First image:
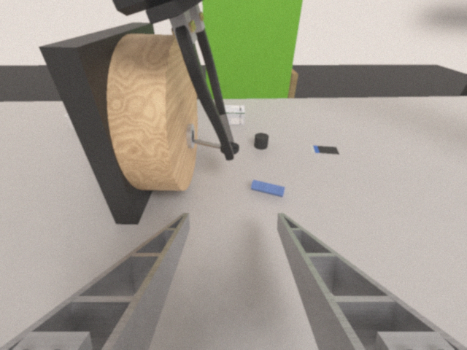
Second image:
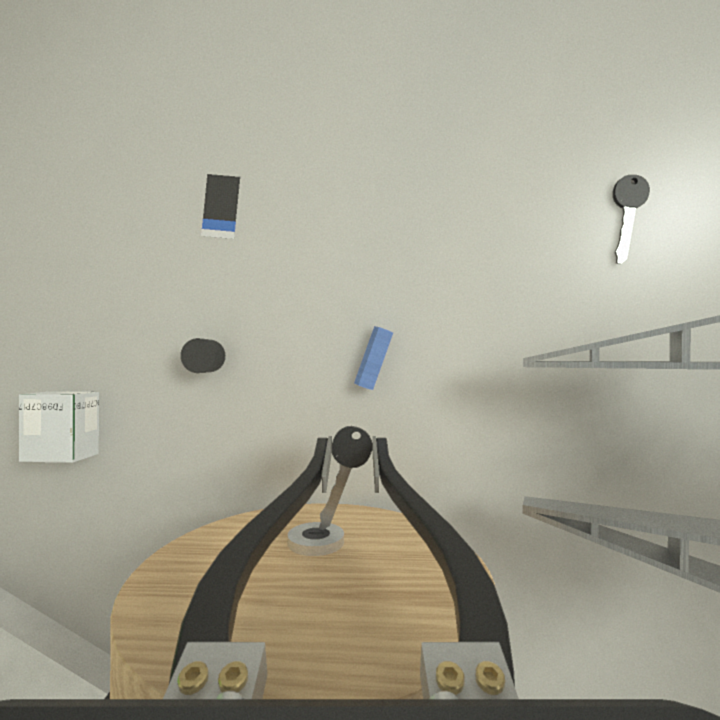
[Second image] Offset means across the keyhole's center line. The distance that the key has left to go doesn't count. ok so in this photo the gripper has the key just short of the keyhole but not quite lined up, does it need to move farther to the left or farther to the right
farther to the left

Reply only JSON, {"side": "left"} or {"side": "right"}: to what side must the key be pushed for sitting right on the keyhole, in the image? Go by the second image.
{"side": "left"}

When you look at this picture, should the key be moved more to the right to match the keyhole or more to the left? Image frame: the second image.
left

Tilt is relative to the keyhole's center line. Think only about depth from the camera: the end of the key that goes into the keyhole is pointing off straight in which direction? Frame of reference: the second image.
Away from the camera

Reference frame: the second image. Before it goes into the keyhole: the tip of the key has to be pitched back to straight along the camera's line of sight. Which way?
Toward the lens

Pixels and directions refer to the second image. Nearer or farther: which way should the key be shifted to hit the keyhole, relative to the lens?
Nearer

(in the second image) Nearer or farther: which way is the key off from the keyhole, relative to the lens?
Farther

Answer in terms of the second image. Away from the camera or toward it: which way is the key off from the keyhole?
away

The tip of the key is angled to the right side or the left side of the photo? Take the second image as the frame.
It is angled to the left side.

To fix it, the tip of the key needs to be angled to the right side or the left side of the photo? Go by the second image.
It needs to be angled to the right side.
